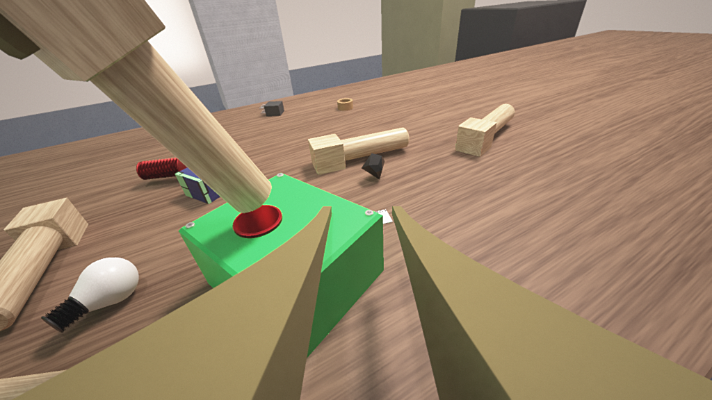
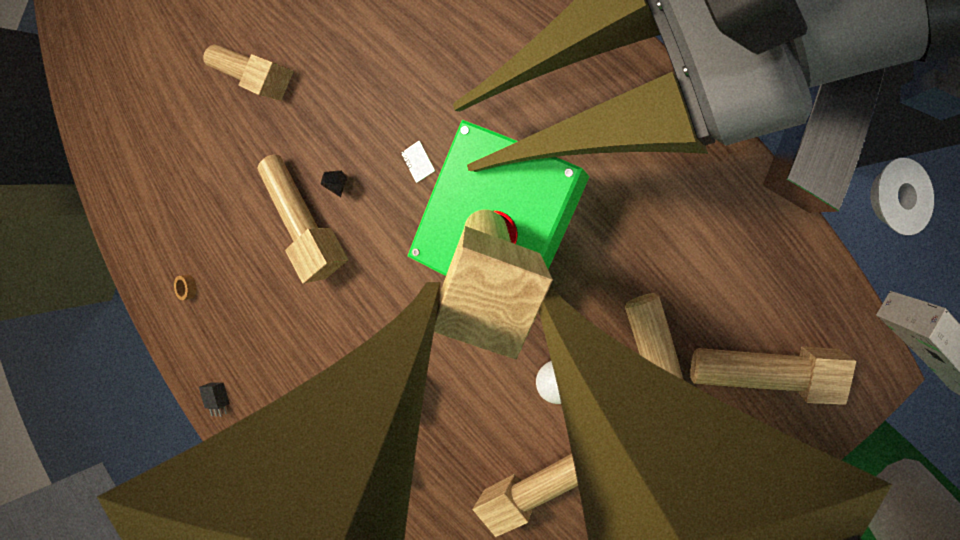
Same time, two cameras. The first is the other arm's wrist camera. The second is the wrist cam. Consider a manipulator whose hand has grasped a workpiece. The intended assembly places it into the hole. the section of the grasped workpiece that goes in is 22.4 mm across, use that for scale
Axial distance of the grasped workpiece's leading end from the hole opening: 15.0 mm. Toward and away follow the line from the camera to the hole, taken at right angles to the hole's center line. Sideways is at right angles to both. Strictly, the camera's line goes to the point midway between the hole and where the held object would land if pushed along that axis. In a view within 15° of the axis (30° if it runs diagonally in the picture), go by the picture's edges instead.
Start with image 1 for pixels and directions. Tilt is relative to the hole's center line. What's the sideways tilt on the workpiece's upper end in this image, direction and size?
Left, 21°
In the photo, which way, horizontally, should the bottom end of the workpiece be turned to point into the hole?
Left
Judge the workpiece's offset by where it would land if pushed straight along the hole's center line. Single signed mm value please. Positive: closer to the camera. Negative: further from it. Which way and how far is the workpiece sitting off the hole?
2.0
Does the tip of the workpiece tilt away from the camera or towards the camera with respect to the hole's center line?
away
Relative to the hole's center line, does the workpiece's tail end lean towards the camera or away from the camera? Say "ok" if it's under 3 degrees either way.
towards
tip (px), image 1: (254, 197)
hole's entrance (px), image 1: (257, 218)
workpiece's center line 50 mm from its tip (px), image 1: (180, 122)
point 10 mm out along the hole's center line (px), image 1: (252, 204)
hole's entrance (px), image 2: (493, 234)
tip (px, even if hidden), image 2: (485, 229)
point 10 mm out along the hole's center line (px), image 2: (487, 235)
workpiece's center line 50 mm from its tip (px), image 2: (487, 254)
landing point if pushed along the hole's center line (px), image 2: (493, 229)
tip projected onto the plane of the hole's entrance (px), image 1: (262, 219)
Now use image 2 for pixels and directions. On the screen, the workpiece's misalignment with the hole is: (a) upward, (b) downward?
(a) upward
